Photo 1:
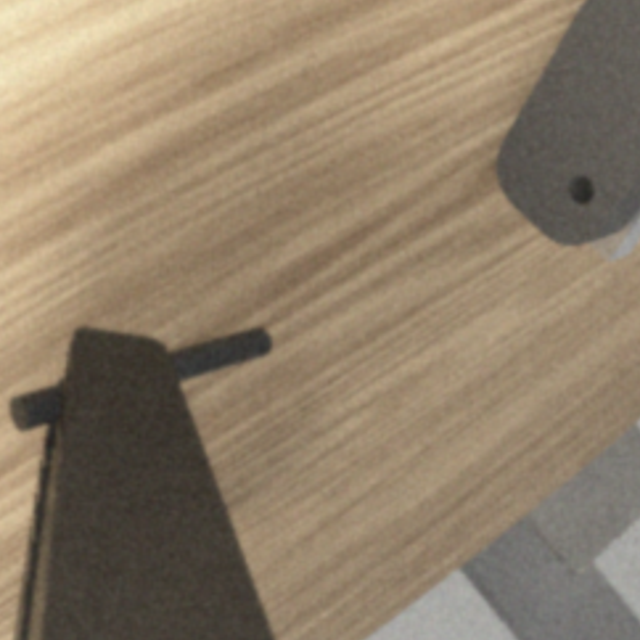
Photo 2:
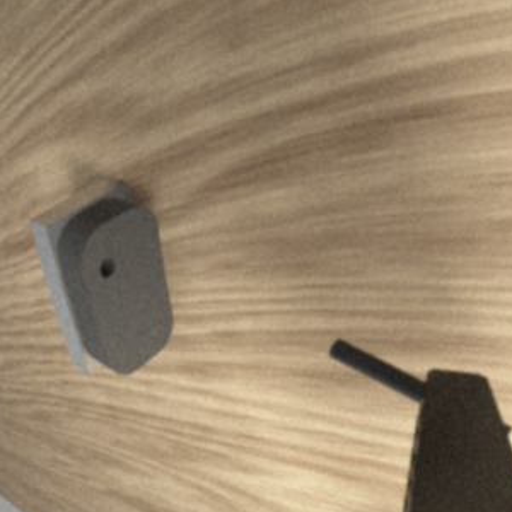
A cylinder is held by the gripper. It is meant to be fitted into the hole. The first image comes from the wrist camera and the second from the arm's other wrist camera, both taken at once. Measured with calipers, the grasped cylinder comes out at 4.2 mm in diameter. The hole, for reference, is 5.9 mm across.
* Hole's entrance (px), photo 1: [581, 189]
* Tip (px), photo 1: [261, 341]
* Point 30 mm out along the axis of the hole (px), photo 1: [502, 208]
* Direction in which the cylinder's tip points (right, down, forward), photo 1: [0.76, -0.30, 0.58]
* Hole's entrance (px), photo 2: [107, 268]
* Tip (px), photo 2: [335, 348]
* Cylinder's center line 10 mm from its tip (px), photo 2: [377, 369]
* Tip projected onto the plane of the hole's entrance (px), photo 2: [91, 240]
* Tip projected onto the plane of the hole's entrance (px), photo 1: [565, 240]
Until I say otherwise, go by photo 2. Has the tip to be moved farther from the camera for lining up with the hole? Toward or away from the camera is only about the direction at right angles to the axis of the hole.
Yes
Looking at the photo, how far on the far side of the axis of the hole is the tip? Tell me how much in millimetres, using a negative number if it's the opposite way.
-10
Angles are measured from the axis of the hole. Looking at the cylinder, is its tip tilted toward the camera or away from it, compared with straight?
toward
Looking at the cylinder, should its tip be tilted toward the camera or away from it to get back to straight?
away
